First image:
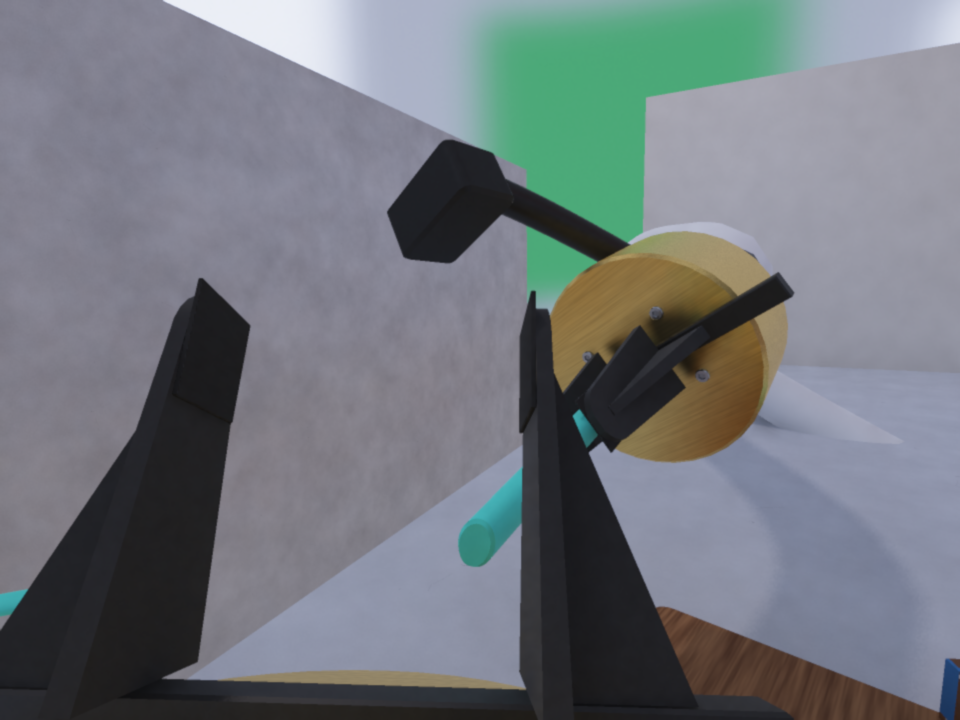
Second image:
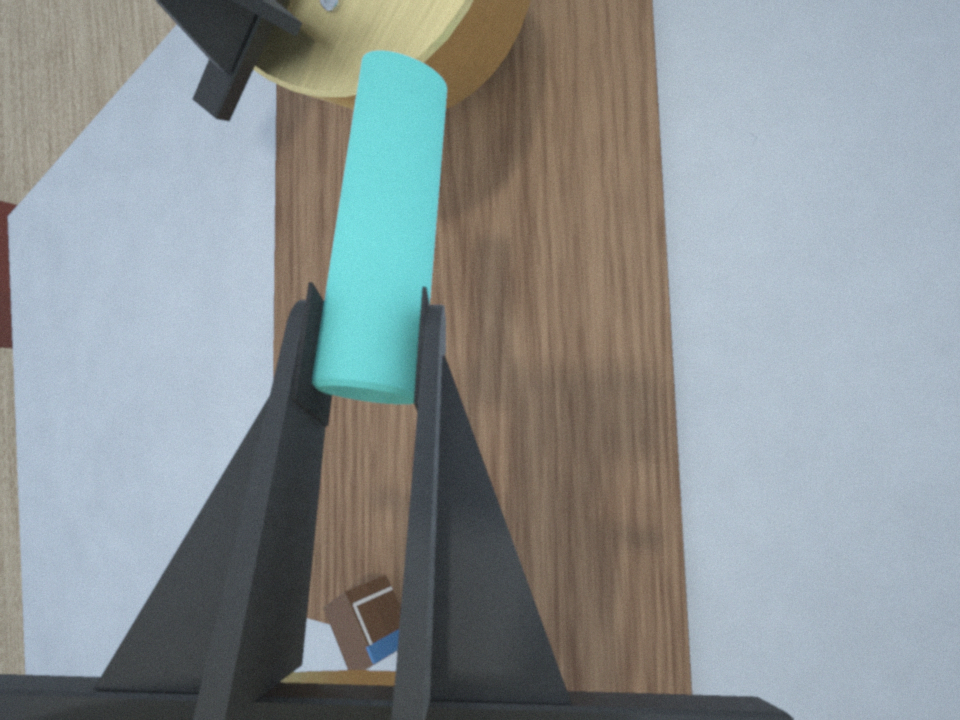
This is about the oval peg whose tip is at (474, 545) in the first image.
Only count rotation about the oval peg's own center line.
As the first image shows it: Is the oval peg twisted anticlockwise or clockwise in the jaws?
Anticlockwise
